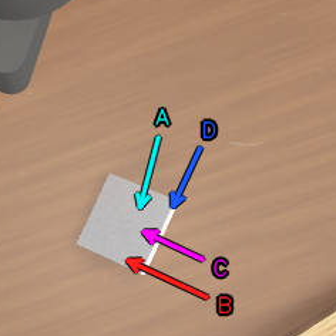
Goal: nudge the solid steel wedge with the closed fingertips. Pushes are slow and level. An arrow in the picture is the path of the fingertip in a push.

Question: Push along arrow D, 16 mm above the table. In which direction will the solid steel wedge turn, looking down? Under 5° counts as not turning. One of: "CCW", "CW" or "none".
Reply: CW
